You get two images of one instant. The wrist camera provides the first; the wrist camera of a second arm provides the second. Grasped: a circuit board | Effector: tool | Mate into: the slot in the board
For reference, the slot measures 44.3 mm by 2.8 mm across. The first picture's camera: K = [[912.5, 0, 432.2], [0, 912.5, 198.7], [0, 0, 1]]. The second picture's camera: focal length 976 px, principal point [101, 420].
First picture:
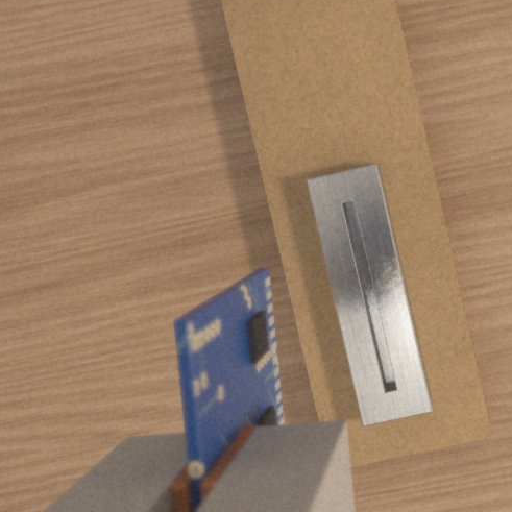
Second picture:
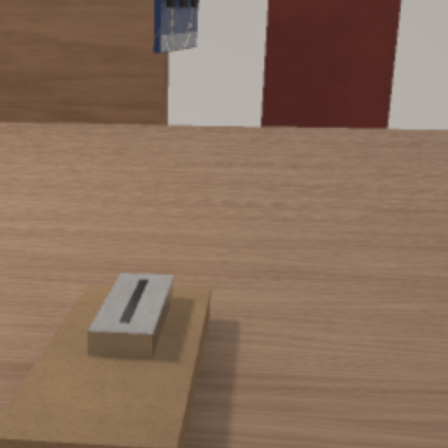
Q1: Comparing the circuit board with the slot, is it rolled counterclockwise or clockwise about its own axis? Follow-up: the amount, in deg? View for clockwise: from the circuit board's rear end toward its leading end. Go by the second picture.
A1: 8 degrees clockwise

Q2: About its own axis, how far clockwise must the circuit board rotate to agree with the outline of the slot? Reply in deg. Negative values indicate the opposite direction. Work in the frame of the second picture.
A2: -8

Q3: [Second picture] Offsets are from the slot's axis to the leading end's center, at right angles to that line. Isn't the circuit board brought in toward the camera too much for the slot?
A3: No
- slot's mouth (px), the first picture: [369, 296]
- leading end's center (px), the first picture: [277, 404]
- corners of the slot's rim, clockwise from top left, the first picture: [341, 203], [353, 200], [396, 389], [384, 392]
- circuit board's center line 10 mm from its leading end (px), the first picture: [264, 423]
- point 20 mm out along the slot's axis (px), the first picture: [360, 312]
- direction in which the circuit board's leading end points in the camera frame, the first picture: [0.02, -0.05, 1.00]
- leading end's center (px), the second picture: [176, 50]
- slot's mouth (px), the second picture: [134, 299]
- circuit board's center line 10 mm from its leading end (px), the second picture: [177, 7]
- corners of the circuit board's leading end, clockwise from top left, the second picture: [153, 53], [191, 47], [196, 47], [160, 53]
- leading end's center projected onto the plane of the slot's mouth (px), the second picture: [170, 296]
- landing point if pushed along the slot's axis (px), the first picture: [332, 324]
